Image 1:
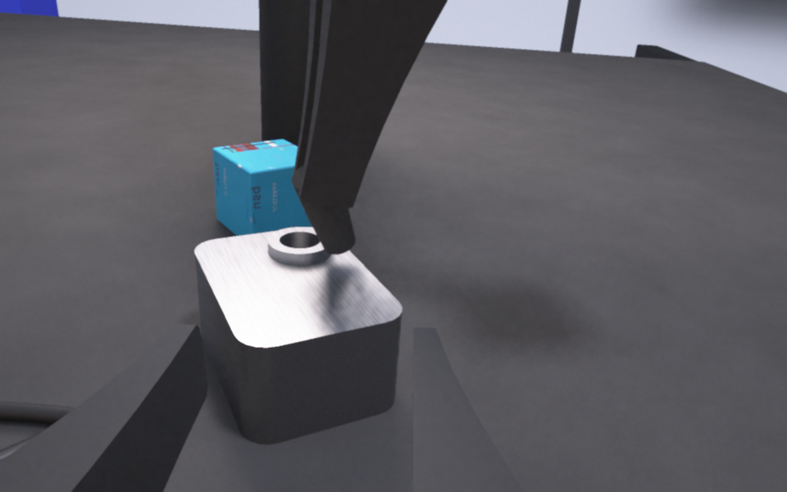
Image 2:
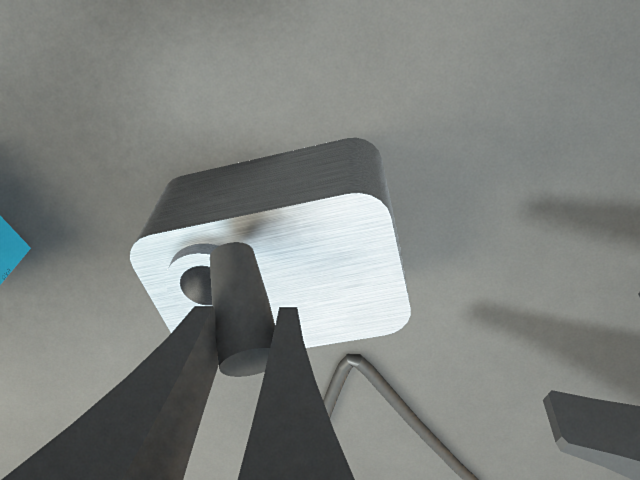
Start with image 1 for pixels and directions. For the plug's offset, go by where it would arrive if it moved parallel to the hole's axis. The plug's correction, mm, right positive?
-13.4 mm
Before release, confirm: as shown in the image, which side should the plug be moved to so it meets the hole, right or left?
Left
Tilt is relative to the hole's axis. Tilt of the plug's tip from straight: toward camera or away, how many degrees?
Away, 19°
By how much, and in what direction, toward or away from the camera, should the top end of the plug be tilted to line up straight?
19° away from the camera
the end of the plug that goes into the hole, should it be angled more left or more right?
left
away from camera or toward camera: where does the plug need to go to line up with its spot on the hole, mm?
away from camera, 7.3 mm
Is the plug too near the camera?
Yes
